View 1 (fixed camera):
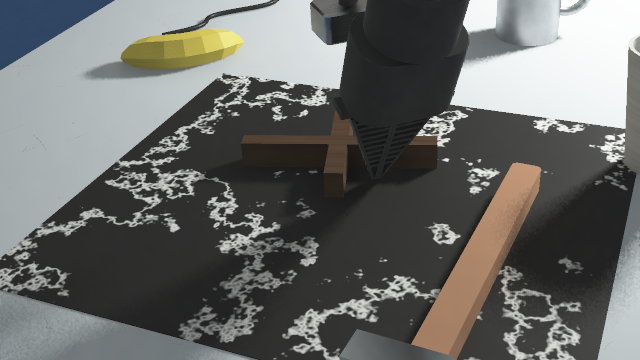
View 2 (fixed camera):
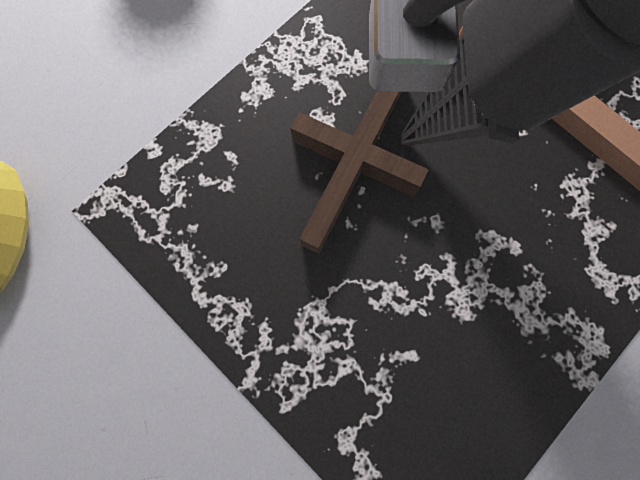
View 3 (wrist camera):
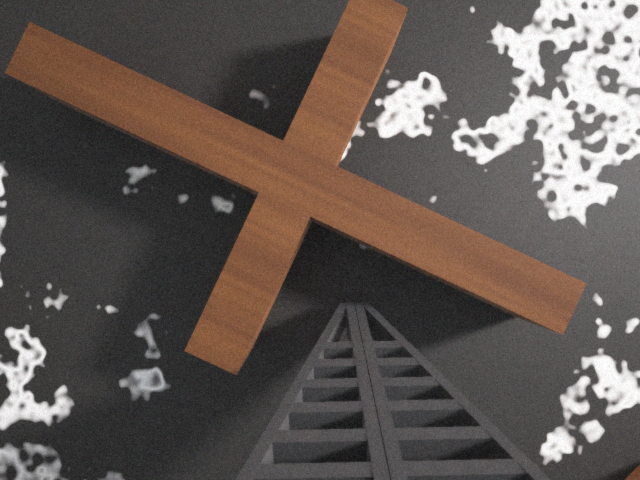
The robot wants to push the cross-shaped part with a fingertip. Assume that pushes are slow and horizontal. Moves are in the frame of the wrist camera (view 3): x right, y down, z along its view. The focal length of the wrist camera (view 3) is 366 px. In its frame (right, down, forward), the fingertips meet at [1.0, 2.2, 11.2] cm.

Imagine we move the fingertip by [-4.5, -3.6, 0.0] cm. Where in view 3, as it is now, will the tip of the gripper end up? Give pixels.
[207, 194]

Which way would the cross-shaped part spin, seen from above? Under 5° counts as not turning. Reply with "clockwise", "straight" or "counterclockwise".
clockwise

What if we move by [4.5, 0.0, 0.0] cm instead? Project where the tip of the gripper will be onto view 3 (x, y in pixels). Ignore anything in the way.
[499, 311]
